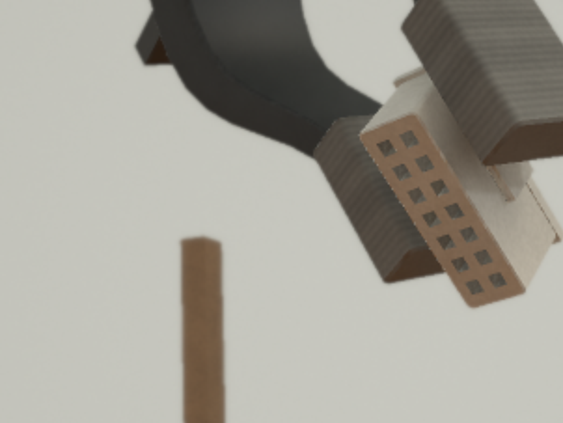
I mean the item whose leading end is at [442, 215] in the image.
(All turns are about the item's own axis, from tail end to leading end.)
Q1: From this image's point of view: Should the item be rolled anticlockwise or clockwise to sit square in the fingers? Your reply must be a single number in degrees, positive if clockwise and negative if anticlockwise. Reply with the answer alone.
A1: -25.3
